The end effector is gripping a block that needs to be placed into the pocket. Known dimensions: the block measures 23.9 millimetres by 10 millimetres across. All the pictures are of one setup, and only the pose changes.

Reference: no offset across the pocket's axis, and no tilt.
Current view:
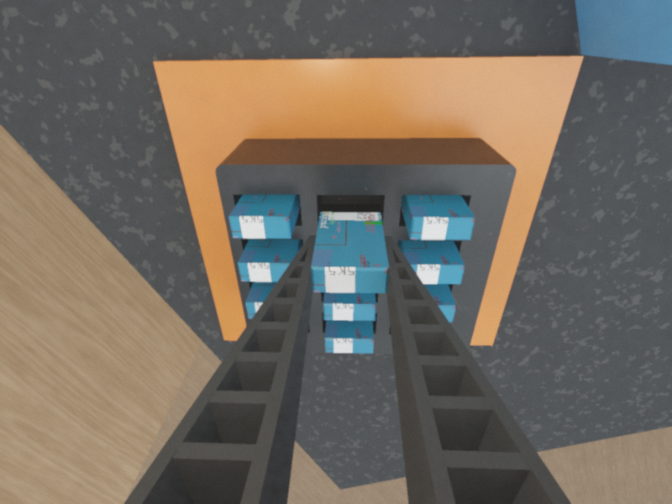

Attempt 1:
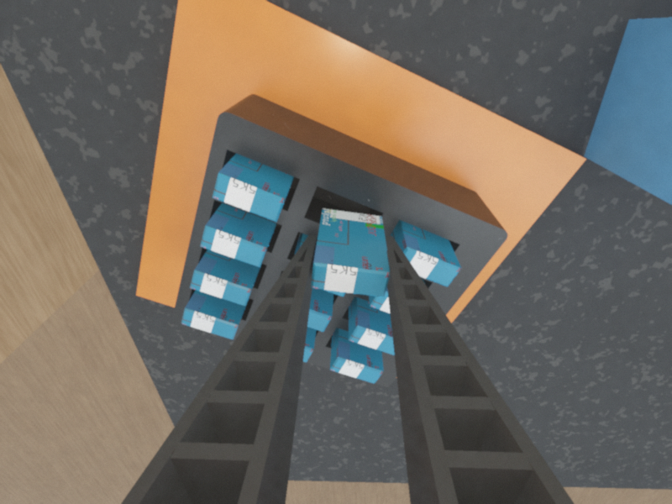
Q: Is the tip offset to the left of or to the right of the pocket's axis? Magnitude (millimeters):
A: 2.9 mm right

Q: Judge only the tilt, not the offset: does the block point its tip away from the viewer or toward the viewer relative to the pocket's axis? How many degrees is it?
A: 0°

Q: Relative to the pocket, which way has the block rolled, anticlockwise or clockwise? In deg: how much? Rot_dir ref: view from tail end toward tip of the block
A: 15° anticlockwise
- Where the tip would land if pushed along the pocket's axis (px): [350, 221]

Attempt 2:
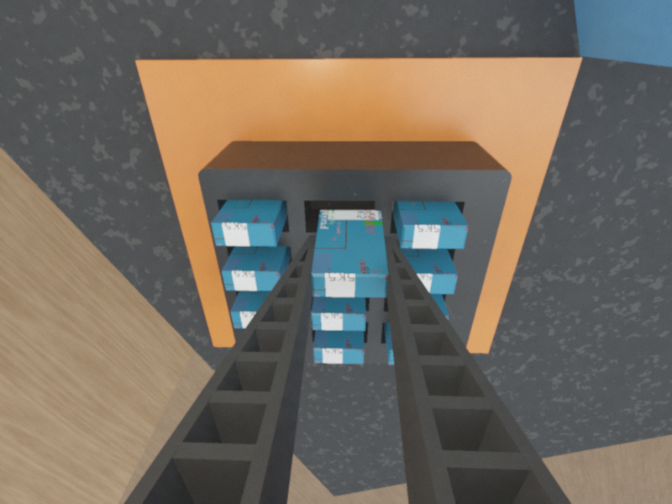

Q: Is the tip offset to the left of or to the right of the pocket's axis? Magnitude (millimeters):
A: 4.6 mm right

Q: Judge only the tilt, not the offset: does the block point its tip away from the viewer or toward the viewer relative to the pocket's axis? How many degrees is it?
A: 5° toward

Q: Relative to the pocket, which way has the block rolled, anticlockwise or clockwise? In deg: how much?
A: 0°
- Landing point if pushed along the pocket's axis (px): [350, 215]

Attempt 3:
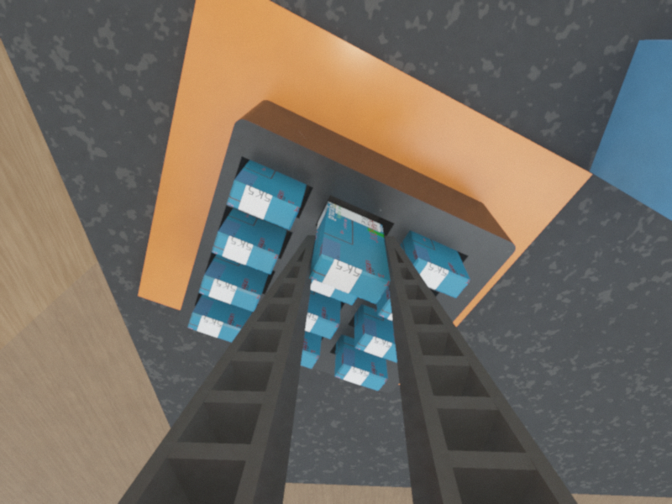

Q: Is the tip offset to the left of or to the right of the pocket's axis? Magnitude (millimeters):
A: 1.9 mm left

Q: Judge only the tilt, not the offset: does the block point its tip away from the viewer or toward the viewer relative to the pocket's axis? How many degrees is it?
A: 0°

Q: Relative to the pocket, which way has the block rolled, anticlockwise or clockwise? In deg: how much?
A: 0°
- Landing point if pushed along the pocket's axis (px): [350, 222]

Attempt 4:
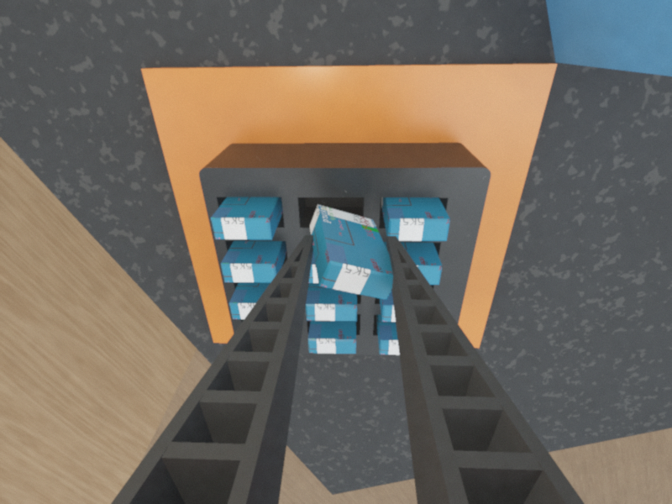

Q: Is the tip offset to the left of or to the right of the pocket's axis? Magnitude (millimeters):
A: 4.6 mm right

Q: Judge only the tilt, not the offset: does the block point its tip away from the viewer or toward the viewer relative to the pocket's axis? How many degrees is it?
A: 2° toward

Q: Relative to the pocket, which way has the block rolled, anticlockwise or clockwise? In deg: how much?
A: 21° clockwise
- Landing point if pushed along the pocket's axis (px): [342, 208]
